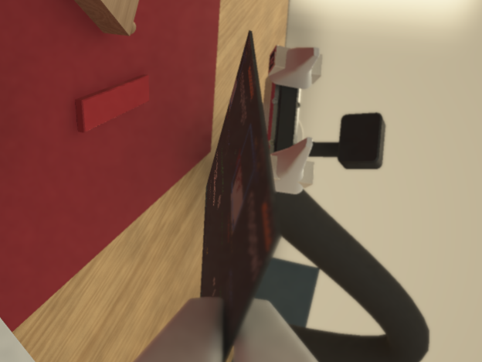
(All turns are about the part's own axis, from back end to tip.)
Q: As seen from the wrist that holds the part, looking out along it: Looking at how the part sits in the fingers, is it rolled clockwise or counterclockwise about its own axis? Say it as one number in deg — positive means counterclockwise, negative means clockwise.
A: -14
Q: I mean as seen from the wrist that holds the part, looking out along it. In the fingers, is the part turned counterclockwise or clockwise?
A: clockwise
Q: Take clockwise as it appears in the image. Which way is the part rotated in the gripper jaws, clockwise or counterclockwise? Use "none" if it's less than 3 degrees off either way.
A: clockwise
